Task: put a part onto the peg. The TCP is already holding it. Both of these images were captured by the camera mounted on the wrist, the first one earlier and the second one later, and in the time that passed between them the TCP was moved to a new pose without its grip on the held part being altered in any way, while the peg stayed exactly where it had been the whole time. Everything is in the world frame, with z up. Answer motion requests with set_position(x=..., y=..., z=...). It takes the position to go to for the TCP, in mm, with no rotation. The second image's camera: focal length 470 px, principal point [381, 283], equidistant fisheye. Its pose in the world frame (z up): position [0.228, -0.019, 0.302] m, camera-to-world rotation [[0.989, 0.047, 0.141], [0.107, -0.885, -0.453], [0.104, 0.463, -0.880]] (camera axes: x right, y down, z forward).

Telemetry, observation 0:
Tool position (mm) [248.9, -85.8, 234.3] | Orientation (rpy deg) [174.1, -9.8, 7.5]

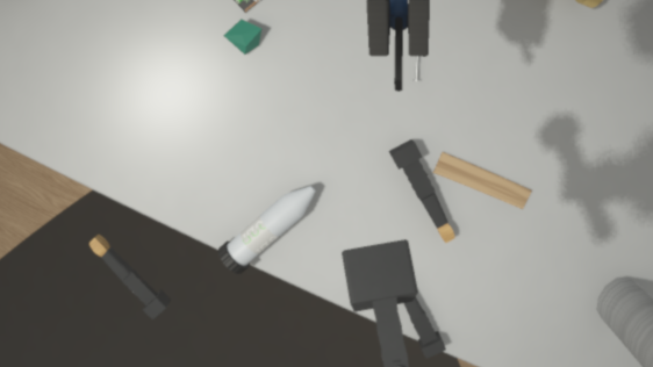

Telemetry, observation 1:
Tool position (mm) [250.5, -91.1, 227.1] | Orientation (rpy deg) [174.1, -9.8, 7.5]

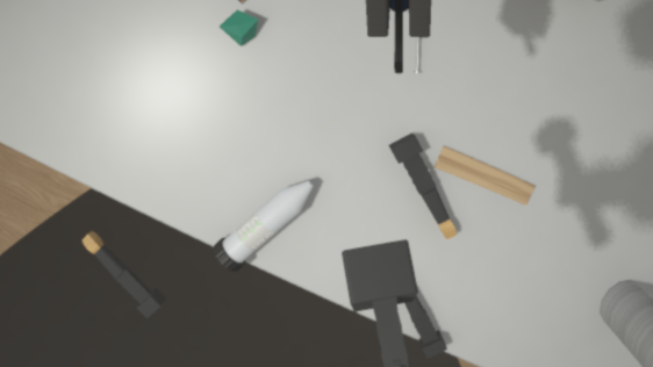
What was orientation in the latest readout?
[174.1, -9.8, 7.5]
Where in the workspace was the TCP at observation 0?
[248.9, -85.8, 234.3]
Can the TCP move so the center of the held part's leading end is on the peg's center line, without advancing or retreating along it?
set_position(x=255.9, y=-93.2, z=224.3)
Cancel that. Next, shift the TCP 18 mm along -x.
set_position(x=232.5, y=-91.1, z=227.1)
